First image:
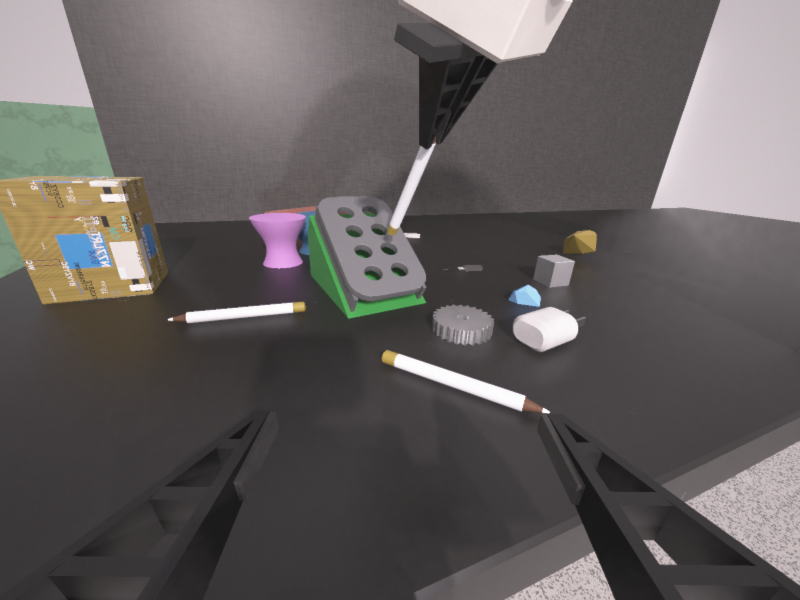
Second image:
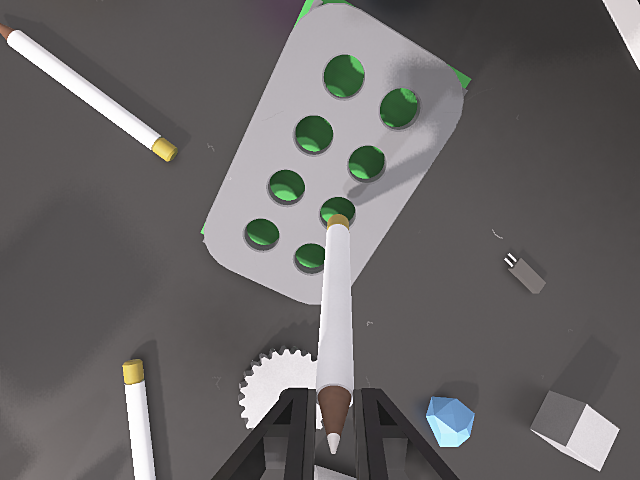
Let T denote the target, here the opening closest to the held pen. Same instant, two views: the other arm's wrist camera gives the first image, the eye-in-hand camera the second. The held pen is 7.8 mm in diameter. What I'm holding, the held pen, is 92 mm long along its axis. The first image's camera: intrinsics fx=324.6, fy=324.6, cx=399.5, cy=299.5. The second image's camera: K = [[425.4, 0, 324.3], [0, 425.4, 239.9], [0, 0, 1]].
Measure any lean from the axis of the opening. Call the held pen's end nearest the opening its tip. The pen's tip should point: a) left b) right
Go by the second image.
a
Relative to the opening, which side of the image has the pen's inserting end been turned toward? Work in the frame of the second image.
Right
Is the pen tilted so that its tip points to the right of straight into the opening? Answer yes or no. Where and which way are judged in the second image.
yes
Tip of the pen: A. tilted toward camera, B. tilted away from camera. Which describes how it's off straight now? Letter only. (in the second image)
A
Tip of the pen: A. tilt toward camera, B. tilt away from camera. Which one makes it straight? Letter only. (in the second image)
B
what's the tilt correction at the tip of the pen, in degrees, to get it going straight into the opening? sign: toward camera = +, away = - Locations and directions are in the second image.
-3°
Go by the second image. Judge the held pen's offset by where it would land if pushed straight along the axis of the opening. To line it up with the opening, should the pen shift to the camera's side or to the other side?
the other side
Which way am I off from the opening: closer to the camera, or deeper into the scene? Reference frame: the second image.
Closer to the camera.
